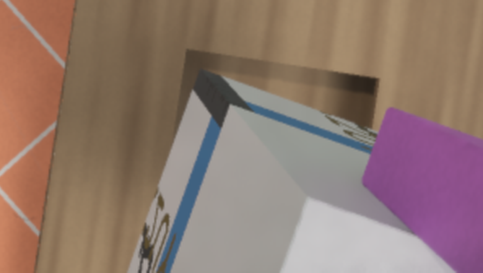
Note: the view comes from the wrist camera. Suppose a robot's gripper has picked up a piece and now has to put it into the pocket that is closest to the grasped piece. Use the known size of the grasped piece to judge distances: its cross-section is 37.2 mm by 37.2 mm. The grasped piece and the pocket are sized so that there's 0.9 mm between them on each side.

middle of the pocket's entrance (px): (268, 159)
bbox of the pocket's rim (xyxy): [156, 48, 379, 270]
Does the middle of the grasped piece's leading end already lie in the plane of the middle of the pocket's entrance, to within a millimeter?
no
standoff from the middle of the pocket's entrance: 0.0289 m
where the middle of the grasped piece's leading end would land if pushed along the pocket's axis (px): (233, 155)
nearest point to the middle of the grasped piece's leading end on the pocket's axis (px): (308, 214)
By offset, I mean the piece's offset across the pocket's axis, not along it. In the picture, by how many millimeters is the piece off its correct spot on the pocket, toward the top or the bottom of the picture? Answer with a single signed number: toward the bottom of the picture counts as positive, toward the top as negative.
-0.8 mm
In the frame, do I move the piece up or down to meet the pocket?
down
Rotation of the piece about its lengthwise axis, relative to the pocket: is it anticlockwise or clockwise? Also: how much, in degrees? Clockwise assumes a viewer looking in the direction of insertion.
11.1° clockwise
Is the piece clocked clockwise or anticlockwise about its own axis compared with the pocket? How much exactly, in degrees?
11.1° clockwise
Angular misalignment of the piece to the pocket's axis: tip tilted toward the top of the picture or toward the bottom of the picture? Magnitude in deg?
0.6° down
